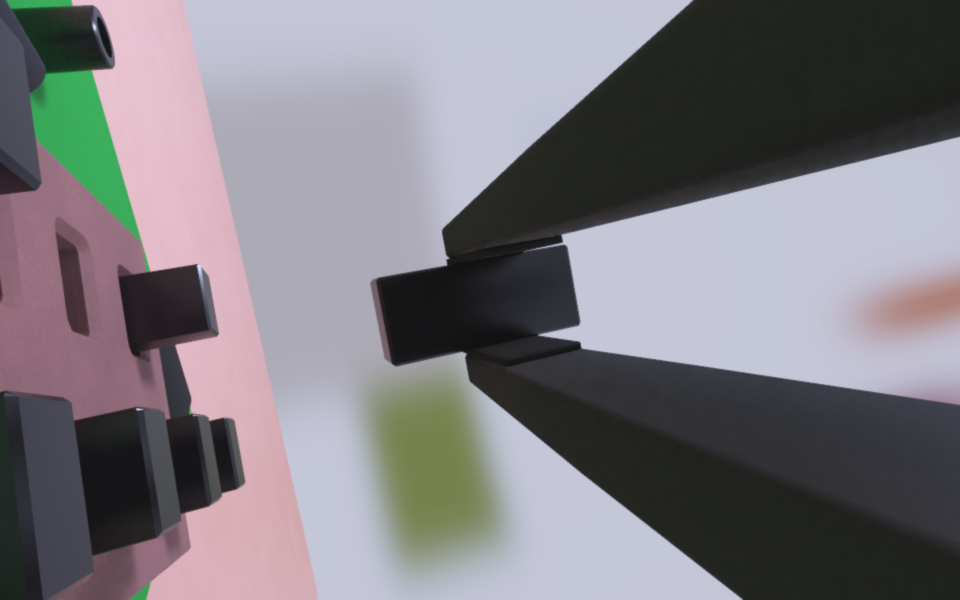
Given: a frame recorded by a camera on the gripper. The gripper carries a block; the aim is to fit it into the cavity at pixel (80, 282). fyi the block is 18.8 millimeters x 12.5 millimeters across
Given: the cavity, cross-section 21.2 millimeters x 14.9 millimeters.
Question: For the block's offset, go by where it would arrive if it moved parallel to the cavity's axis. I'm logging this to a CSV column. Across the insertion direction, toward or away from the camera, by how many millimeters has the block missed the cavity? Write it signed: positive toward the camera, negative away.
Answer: 17.2

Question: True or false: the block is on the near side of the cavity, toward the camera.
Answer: True

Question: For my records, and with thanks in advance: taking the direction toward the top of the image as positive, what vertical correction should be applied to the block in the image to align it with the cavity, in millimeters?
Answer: +19.7 mm
